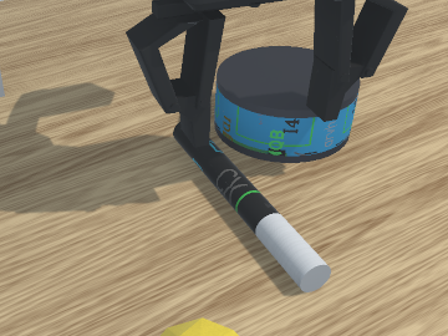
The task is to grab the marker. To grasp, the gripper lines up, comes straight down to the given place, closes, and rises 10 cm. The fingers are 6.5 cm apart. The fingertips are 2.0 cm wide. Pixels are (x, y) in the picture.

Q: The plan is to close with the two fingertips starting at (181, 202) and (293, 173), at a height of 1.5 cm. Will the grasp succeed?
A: No.
